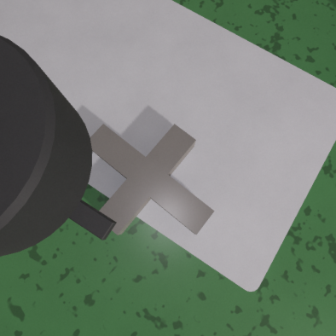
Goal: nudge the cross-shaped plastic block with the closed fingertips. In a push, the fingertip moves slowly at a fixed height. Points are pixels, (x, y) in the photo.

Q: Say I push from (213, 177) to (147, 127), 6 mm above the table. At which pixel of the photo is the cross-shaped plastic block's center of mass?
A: (148, 178)

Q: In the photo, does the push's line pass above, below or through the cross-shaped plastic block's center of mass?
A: Above it

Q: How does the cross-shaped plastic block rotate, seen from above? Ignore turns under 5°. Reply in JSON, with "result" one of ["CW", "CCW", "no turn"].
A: {"result": "CCW"}
